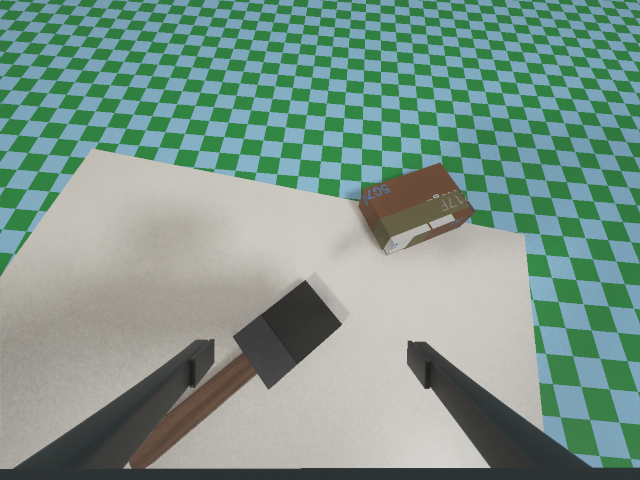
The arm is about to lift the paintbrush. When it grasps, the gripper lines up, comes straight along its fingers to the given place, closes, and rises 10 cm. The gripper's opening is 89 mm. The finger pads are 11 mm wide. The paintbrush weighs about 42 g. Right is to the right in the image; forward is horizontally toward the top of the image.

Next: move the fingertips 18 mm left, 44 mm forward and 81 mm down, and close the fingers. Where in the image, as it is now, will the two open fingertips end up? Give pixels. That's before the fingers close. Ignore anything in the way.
(232, 294) and (344, 296)

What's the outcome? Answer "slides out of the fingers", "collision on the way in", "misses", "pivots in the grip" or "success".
misses

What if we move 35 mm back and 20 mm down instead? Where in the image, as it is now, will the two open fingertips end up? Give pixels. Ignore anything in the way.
(217, 430) and (402, 430)

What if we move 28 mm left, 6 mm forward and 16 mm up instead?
(137, 332) and (352, 334)

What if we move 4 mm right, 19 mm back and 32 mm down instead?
(235, 390) and (399, 391)

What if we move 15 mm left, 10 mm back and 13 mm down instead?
(189, 373) and (371, 374)

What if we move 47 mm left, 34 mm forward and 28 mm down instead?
(159, 290) and (308, 292)

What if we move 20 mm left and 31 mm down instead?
(196, 352) and (354, 353)

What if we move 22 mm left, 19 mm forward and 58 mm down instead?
(214, 323) and (344, 324)

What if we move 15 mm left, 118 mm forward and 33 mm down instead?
(233, 180) and (352, 182)
